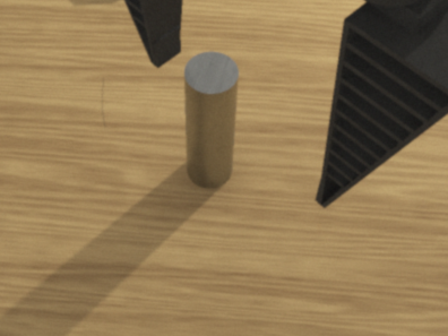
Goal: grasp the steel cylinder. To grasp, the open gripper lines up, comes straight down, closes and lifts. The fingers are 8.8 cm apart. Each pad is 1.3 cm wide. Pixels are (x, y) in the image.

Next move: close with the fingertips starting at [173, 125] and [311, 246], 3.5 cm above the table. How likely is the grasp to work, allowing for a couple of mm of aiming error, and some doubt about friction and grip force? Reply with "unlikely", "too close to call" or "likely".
too close to call
